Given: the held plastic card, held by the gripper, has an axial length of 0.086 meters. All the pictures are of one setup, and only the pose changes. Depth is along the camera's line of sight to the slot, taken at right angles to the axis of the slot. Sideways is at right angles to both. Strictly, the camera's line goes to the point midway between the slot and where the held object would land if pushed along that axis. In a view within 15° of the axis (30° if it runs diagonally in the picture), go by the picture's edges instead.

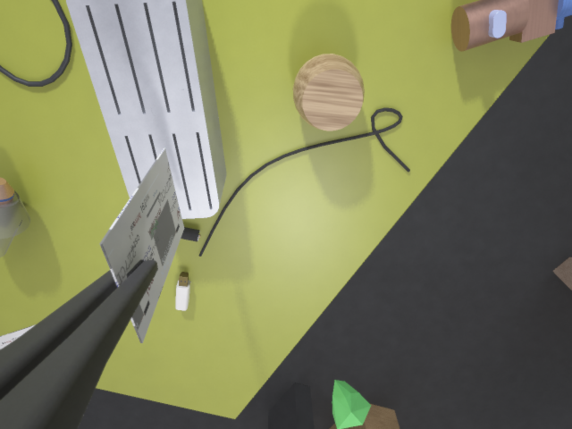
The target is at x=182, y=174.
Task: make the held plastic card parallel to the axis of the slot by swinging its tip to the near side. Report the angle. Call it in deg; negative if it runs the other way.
0
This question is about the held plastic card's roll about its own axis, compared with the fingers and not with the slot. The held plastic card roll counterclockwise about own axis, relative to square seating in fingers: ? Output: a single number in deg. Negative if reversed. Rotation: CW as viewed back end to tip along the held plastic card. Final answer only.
0
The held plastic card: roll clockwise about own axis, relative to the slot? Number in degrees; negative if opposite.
0

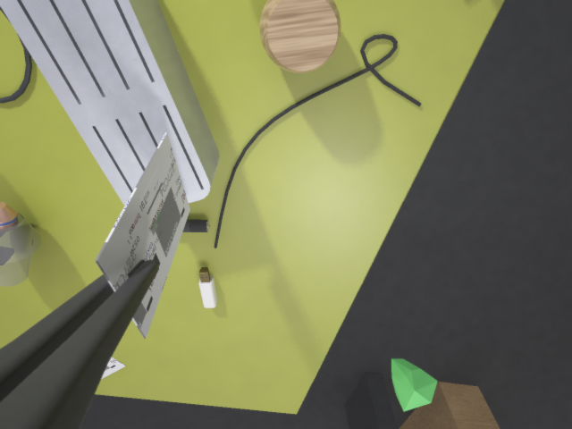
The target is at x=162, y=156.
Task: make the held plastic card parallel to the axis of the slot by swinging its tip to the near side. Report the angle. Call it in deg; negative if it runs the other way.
-10
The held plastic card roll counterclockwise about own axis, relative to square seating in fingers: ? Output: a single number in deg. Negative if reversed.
0
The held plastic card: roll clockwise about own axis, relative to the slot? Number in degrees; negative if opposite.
13

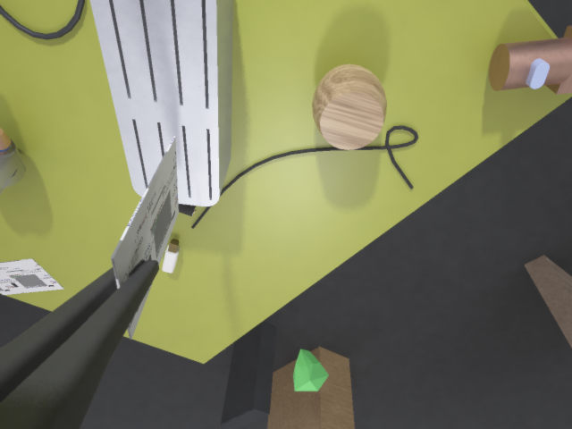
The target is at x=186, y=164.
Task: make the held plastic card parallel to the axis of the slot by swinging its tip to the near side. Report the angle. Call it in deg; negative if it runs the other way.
3
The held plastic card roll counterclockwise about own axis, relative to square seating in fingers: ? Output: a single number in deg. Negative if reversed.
-11
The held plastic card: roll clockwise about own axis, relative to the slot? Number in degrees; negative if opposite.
3

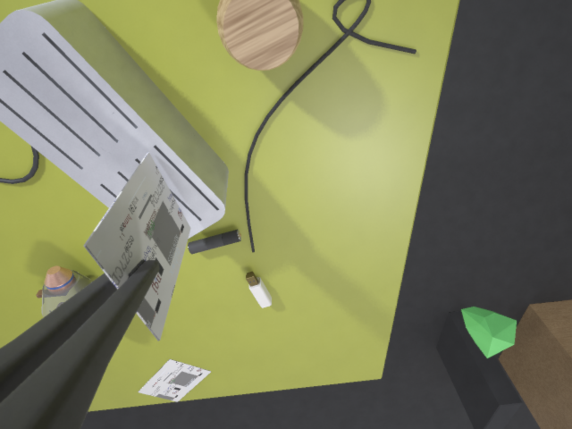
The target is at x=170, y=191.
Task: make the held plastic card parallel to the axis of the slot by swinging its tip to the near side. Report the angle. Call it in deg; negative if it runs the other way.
5
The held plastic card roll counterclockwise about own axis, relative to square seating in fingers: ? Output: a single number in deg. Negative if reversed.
15
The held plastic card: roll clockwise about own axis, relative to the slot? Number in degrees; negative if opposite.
17

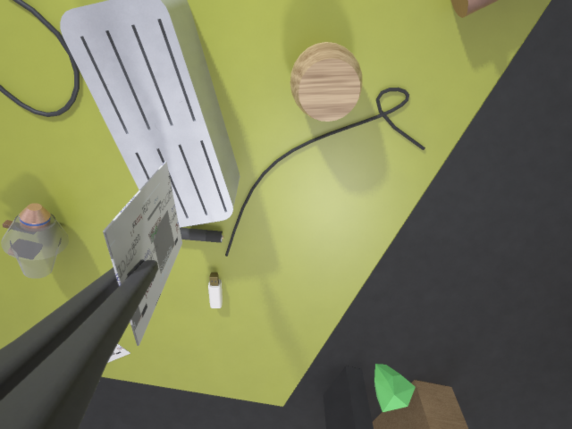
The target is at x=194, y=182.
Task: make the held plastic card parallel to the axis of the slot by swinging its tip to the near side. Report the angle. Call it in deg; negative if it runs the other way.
10
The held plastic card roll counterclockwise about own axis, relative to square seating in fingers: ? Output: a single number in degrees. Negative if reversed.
0
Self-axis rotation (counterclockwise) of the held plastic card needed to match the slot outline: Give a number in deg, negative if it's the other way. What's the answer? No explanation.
9

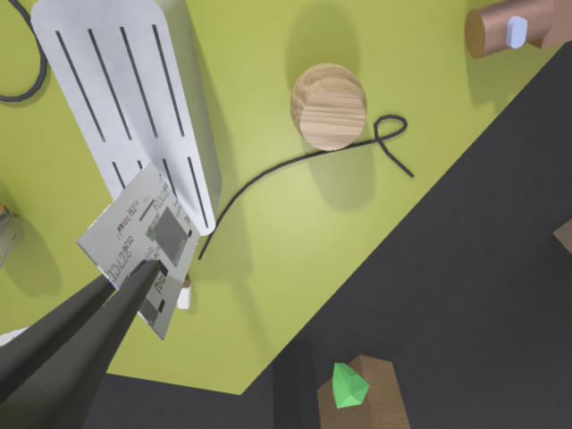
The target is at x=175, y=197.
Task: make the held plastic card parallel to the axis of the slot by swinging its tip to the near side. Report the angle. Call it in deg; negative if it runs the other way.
11
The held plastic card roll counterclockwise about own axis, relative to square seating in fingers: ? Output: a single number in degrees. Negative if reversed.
22
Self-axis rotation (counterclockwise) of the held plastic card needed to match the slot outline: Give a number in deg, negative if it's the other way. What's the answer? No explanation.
-21

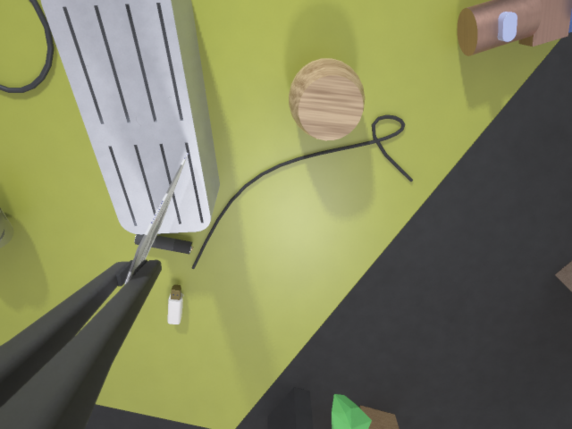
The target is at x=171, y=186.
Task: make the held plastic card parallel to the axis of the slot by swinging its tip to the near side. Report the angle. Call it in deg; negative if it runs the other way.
0
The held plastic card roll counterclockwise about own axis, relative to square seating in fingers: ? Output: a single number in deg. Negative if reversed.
-29
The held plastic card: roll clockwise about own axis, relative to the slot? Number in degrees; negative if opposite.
29

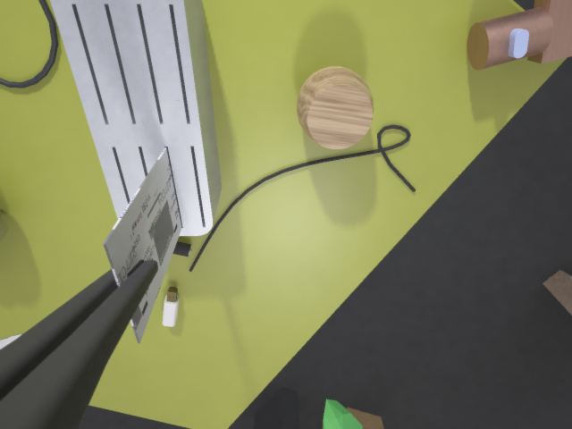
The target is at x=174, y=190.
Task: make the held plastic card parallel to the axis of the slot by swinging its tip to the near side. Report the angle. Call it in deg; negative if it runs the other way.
0
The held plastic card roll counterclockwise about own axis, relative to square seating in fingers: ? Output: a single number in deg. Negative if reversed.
-2
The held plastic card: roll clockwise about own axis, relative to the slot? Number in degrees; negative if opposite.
0
